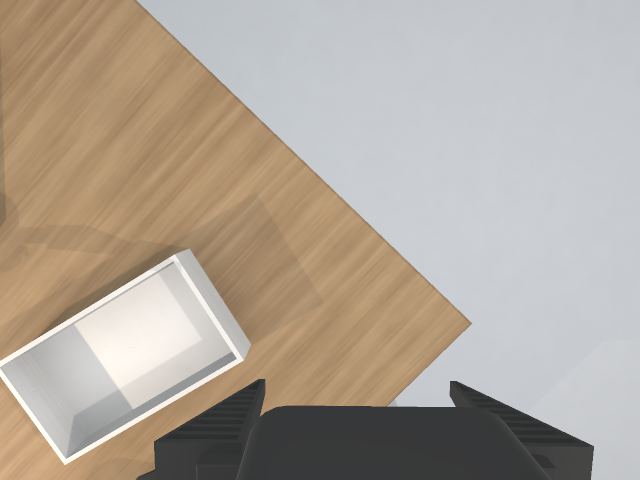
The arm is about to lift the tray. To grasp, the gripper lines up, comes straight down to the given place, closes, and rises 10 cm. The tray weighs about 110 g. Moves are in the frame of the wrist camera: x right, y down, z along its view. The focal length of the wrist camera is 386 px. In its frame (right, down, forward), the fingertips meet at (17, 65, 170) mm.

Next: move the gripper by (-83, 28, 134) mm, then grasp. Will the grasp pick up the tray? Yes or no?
No

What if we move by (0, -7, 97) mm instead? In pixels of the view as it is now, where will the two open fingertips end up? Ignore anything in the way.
(285, 323) and (402, 324)

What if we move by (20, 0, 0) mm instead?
(310, 386) and (494, 388)

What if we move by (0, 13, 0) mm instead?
(265, 417) and (449, 419)

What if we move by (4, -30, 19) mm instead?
(278, 309) and (444, 311)
